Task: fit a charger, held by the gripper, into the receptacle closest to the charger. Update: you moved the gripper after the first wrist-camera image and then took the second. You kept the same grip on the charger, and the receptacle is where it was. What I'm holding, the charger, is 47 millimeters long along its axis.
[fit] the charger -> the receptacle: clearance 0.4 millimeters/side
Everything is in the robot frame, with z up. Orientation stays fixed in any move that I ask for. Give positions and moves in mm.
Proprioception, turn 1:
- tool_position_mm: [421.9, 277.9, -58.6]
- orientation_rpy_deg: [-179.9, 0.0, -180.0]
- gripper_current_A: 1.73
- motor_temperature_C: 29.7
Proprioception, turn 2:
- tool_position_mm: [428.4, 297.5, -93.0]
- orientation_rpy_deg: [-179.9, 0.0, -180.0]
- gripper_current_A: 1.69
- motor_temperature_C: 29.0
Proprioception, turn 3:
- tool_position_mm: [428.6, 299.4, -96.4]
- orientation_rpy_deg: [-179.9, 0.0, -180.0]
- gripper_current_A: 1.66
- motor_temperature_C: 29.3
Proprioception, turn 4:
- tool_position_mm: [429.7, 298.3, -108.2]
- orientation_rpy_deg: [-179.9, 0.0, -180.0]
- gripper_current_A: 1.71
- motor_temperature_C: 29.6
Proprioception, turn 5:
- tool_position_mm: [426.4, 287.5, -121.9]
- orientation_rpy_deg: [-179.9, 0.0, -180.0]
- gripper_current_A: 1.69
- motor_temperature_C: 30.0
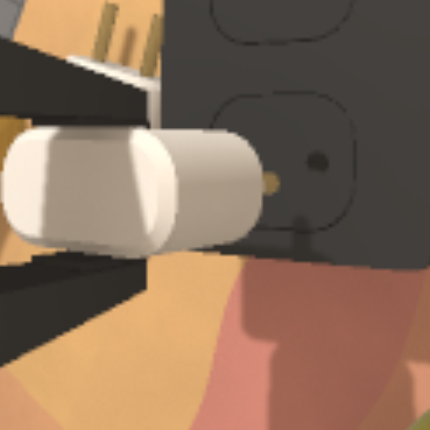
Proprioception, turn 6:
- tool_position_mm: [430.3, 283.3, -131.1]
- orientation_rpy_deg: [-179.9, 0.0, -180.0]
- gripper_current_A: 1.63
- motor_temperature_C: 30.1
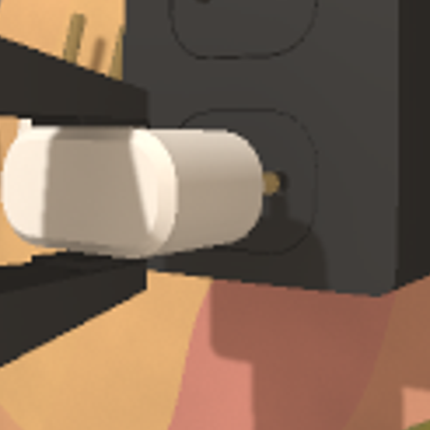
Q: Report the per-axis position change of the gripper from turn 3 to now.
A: [1.7, -16.1, -34.7]
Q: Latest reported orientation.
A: [-179.9, 0.0, -180.0]
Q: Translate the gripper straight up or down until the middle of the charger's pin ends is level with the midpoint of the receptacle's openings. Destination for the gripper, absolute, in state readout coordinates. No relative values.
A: [430.3, 283.3, -133.6]
